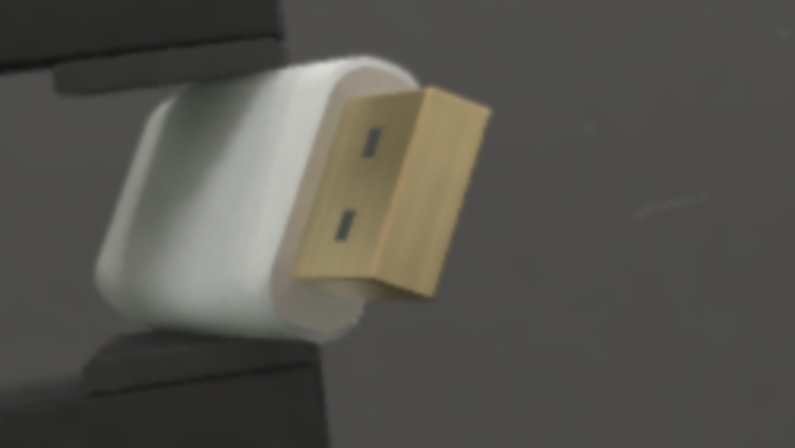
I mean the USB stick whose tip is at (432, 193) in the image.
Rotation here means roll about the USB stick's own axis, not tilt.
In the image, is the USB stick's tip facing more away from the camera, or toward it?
Toward

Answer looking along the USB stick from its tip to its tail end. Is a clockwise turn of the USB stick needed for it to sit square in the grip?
No

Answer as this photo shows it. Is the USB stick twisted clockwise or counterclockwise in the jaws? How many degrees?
26° clockwise

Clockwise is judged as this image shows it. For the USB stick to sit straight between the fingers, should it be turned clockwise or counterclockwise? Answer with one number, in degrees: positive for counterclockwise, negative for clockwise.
26

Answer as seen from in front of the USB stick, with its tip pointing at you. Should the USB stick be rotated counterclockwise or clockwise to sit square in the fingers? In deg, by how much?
26° counterclockwise
